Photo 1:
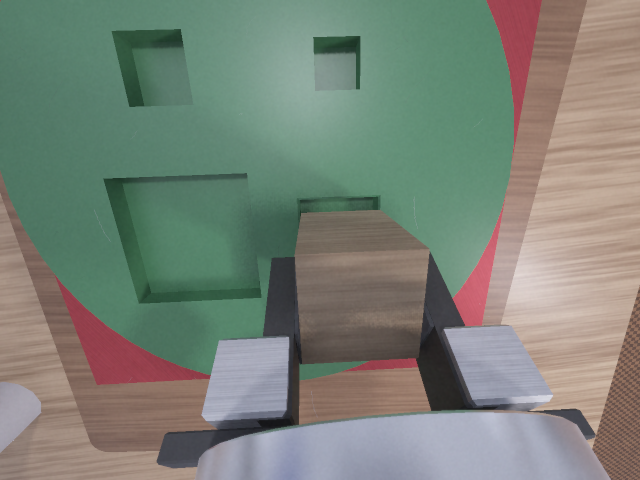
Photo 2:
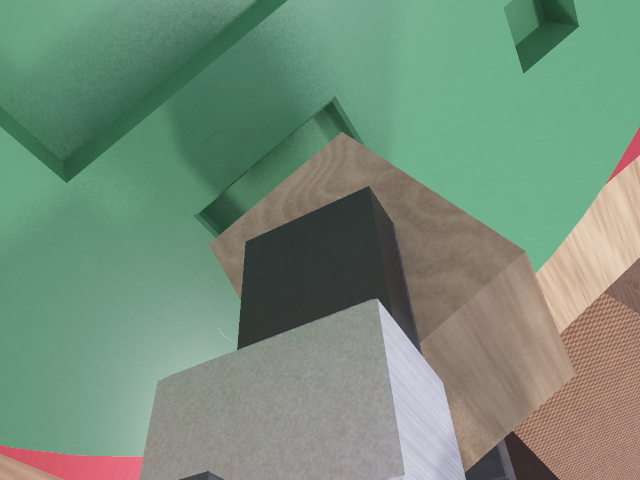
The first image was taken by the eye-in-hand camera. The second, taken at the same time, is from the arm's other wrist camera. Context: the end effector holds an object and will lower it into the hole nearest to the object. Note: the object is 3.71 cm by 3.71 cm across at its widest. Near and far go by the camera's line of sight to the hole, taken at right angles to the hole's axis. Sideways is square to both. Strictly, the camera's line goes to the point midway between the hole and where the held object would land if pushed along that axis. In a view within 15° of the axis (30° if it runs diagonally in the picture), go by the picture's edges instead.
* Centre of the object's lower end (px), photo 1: [341, 248]
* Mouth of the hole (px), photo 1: [339, 236]
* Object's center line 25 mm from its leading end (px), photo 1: [348, 269]
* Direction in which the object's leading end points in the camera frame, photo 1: [-0.03, -0.31, 0.95]
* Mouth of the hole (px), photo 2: [310, 214]
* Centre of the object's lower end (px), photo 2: [318, 240]
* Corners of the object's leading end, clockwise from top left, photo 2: [208, 244], [341, 131], [408, 237], [298, 331]
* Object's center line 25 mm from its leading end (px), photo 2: [372, 298]
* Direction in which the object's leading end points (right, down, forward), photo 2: [-0.43, -0.46, 0.78]
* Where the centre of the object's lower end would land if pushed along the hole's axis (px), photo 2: [301, 222]
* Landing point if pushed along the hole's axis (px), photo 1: [339, 242]
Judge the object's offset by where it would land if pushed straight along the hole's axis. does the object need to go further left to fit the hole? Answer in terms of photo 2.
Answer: no
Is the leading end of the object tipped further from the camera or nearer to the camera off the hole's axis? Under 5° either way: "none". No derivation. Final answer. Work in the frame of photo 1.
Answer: none
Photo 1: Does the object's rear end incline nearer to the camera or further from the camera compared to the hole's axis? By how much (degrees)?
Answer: 0°
